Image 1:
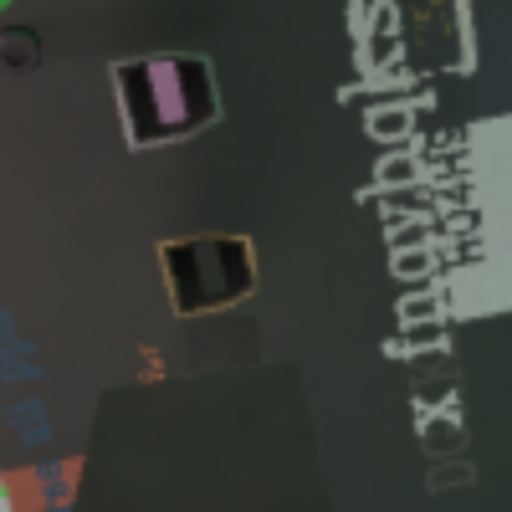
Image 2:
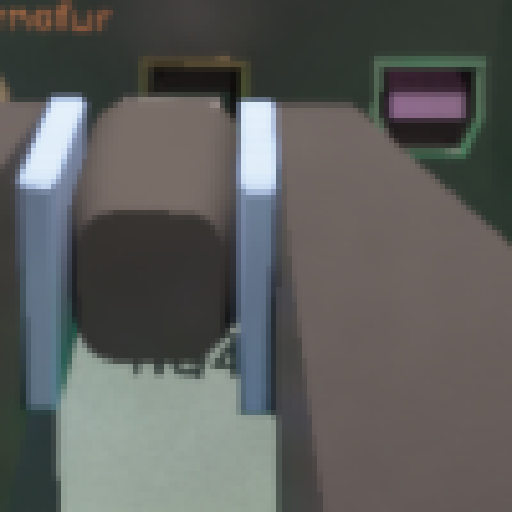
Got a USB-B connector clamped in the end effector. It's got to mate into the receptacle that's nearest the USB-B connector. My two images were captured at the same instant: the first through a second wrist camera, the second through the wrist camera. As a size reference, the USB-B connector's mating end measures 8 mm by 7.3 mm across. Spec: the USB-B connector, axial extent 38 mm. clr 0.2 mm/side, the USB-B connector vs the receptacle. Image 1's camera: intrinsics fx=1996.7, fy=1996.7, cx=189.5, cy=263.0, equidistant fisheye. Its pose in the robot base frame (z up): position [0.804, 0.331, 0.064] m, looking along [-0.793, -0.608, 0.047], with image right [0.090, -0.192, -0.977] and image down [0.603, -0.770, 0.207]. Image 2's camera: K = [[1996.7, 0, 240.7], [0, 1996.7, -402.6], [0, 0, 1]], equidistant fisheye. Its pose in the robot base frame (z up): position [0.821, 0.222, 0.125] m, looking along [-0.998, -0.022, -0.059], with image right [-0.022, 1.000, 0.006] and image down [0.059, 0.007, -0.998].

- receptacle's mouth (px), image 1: (210, 272)
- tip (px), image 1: (223, 346)
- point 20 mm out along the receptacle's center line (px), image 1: (233, 411)
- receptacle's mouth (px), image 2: (193, 106)
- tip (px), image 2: (171, 141)
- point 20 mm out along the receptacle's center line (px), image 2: (182, 185)
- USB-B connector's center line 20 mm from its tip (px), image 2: (161, 210)
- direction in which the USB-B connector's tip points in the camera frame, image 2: [0.00, 0.02, 1.00]
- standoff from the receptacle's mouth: 1.0 cm
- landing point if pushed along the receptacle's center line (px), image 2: (177, 106)
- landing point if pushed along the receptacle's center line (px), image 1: (213, 283)
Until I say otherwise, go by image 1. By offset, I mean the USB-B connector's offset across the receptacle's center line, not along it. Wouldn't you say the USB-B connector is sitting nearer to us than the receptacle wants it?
No
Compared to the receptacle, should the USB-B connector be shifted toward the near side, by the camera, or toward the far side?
Toward the near side, 1 mm.
